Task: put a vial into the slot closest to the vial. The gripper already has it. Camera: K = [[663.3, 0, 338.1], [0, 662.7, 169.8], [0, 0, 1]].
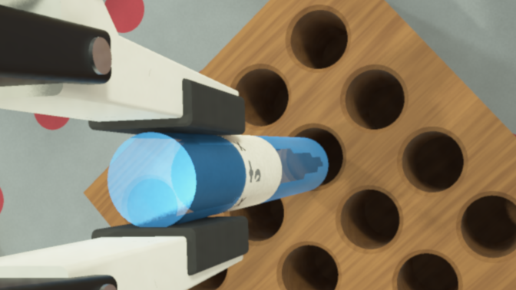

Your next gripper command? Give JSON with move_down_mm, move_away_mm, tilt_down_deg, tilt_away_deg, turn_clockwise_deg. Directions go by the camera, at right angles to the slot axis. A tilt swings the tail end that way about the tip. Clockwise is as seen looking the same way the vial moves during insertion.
{"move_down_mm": -2.5, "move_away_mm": -1.6, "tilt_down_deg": -2, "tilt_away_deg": 0, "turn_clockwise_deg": 0}

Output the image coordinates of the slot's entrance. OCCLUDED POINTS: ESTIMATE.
(313, 157)

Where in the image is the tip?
(302, 164)

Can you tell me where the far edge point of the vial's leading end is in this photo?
(279, 164)

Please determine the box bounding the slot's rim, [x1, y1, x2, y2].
[285, 127, 342, 186]

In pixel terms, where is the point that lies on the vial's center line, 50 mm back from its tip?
(246, 170)

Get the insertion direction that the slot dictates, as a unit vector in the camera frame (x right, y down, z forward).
[0.23, -0.01, 0.97]

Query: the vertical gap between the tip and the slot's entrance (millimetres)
6.6 mm

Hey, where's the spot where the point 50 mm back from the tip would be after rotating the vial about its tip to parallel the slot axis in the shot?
(245, 164)

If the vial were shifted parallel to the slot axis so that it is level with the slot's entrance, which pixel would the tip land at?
(308, 164)

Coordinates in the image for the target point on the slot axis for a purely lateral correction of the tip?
(307, 156)
